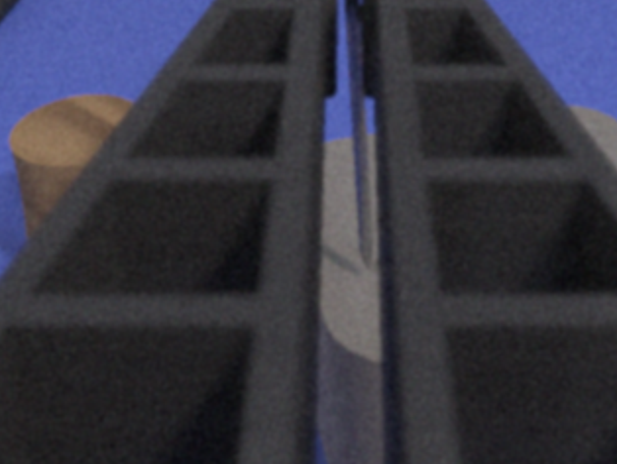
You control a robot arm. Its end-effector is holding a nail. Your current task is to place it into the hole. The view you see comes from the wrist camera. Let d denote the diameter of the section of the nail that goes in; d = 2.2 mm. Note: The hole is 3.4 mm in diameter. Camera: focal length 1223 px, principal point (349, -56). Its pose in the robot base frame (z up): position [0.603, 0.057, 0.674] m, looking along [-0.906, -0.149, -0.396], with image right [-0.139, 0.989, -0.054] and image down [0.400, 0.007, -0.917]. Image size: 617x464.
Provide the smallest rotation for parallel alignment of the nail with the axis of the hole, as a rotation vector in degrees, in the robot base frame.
[0, 0, 0]
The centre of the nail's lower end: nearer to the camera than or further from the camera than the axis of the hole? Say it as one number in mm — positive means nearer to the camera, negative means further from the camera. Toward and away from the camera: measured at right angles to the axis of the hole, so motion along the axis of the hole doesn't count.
3.0
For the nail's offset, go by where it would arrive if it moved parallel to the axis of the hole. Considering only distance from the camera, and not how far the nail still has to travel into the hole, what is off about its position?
It is too close to the camera
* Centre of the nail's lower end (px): (367, 268)
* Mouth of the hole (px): (380, 265)
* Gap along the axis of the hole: 1.9 mm
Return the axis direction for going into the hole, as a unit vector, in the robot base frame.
[0.00, 0.00, -1.00]
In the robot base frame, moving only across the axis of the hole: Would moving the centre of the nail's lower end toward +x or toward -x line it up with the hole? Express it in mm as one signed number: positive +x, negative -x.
-3.3
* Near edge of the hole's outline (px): (380, 272)
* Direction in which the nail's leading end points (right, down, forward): [0.05, 0.92, 0.40]
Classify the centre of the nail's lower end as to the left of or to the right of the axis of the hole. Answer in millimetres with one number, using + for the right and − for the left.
-1.9
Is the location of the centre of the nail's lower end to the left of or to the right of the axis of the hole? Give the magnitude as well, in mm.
1.9 mm left
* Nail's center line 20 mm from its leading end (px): (360, 153)
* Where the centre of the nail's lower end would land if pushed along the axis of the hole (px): (368, 279)
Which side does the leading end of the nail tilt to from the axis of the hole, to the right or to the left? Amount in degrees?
0°
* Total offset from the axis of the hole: 3.6 mm
